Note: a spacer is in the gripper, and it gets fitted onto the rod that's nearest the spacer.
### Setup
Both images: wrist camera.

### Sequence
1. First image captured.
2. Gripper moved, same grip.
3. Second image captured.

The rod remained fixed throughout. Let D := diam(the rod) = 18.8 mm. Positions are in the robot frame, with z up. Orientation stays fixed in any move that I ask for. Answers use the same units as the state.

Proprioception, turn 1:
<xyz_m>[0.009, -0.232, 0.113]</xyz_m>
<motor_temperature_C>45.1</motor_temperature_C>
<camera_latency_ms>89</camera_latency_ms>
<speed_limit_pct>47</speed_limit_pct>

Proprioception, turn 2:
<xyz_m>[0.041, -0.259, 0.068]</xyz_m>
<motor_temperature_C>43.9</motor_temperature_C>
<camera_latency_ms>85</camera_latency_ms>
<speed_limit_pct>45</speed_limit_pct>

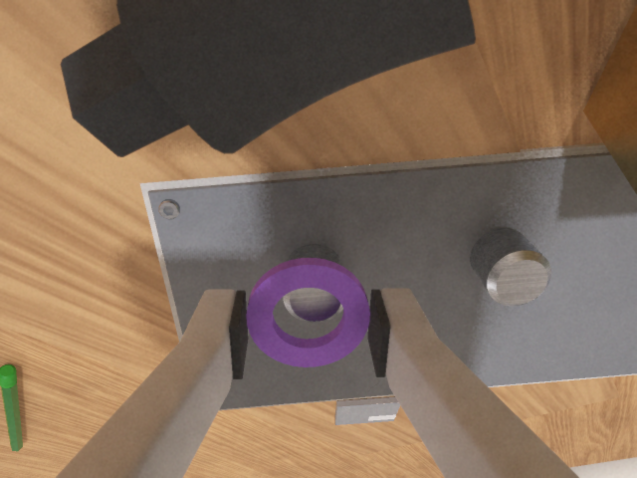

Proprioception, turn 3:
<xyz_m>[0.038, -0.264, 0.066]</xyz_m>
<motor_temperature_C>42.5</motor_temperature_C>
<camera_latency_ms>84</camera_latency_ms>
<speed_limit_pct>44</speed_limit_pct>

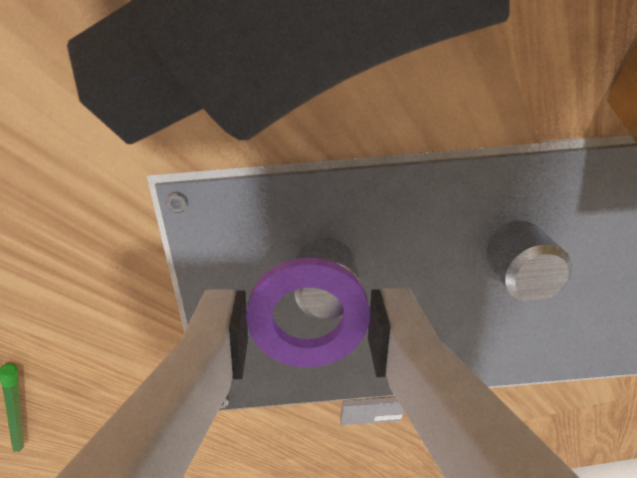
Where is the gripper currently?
[0.038, -0.264, 0.066]
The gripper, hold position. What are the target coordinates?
[0.038, -0.264, 0.066]
